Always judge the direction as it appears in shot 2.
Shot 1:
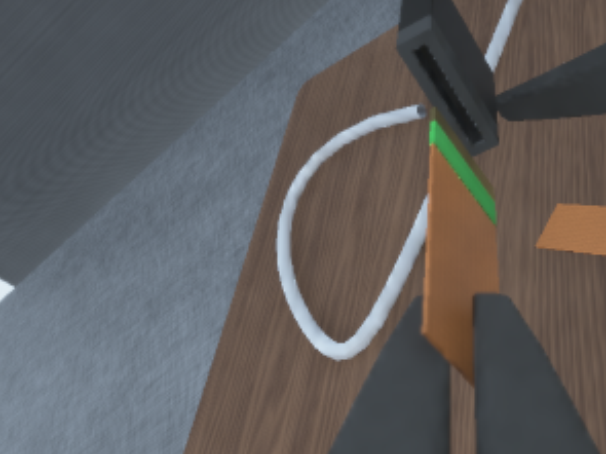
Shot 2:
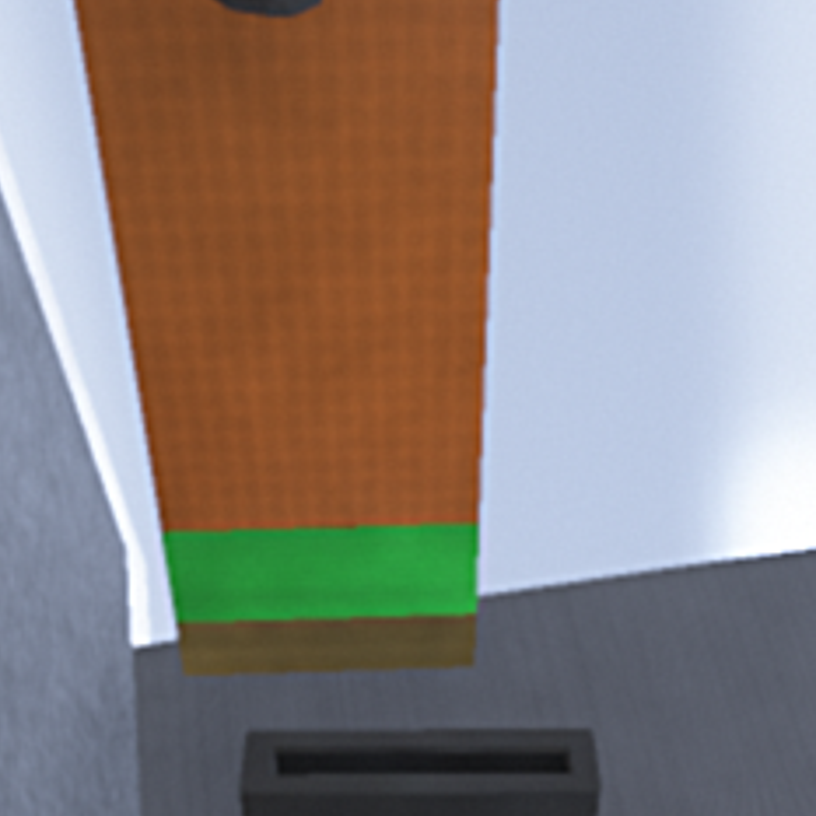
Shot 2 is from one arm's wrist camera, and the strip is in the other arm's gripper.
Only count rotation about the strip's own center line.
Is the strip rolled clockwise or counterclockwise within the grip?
counterclockwise

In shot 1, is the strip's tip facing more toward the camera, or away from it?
away

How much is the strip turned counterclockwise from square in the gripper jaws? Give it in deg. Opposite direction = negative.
30.9
